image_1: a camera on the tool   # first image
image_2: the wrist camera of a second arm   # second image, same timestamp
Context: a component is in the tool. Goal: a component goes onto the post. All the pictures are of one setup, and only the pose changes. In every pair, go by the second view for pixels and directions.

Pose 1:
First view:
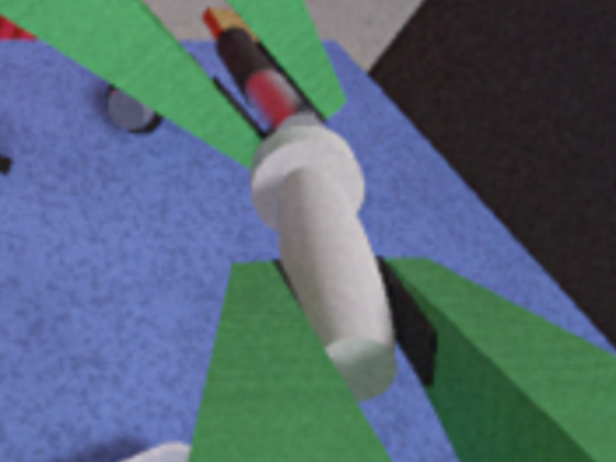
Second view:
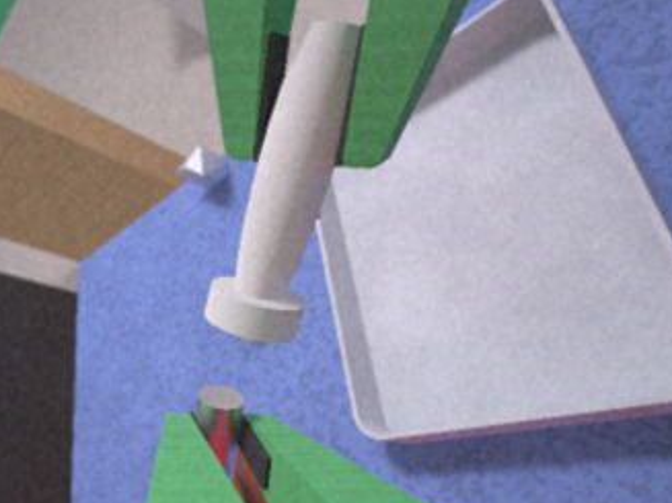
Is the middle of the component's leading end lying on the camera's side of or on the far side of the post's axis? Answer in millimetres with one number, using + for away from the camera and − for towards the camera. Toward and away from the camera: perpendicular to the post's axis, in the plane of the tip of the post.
-2
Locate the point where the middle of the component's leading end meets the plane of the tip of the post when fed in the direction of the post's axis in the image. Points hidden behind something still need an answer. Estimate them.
(237, 402)

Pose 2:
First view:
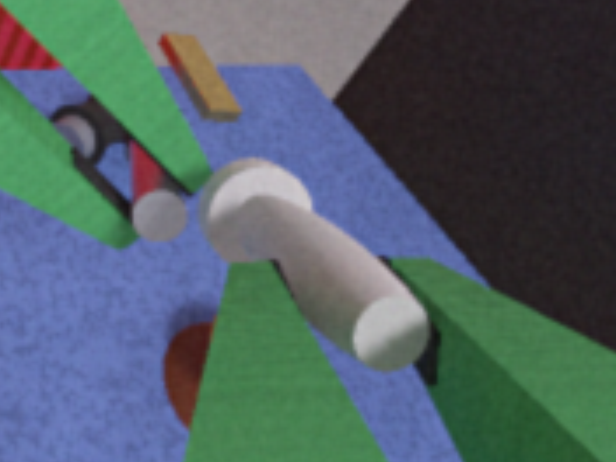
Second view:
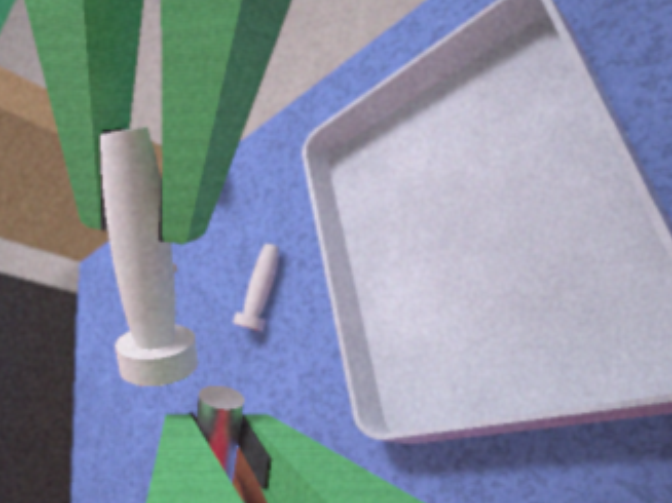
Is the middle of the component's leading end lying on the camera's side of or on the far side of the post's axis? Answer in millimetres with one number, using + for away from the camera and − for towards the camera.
6
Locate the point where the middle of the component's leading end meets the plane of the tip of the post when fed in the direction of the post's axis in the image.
(157, 379)
